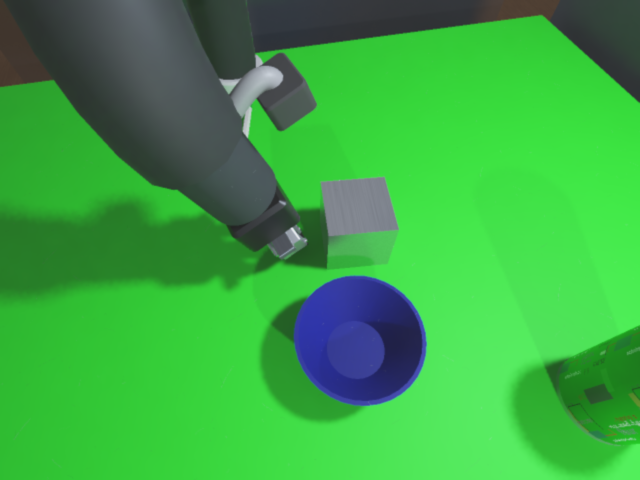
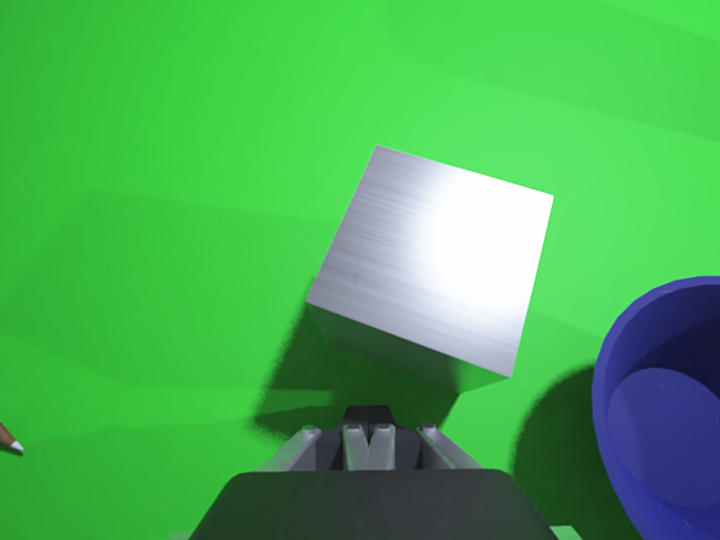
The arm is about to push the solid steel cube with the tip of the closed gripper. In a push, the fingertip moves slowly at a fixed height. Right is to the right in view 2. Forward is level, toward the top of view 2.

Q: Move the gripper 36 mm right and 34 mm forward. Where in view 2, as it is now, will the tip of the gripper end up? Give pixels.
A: (447, 352)

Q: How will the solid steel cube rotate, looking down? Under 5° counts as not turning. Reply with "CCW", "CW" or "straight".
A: CCW
